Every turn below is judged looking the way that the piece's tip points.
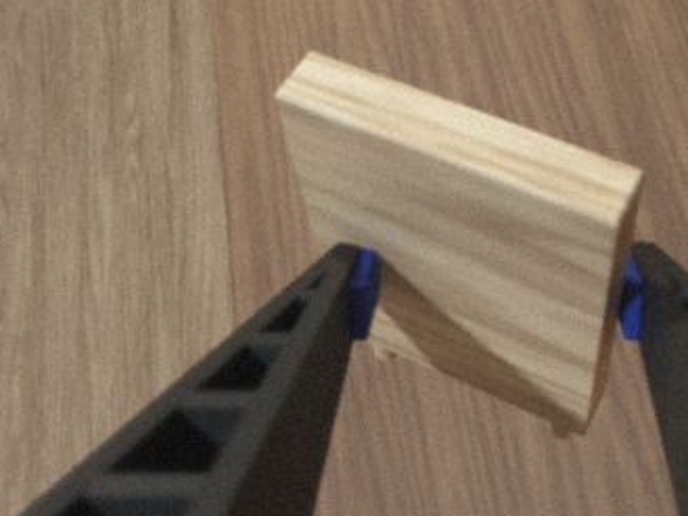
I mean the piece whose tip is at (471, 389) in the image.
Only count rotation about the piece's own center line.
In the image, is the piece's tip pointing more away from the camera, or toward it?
away
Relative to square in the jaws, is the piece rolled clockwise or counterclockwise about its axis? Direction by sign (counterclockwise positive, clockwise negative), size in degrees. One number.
-26
